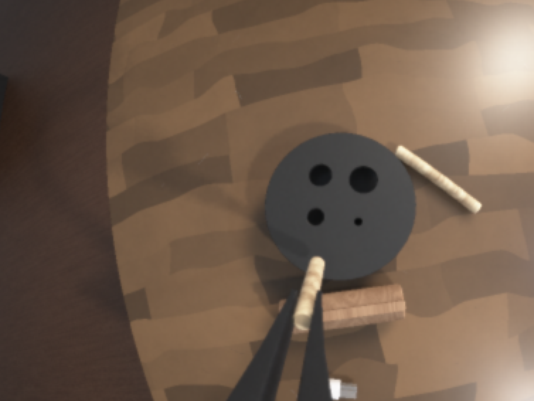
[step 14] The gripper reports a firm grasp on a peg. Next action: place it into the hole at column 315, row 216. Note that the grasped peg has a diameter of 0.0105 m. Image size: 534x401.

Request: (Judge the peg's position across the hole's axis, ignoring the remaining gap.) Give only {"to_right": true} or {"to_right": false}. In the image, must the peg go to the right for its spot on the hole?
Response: {"to_right": false}

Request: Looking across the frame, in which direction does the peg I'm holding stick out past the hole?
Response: To the right.

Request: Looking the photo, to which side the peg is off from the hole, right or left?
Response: Right

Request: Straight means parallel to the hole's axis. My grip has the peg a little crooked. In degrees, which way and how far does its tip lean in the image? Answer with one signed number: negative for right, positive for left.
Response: 2°

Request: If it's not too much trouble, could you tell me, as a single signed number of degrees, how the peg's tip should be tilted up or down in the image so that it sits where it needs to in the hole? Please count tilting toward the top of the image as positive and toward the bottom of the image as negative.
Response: -16°

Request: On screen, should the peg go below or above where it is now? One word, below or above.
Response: above
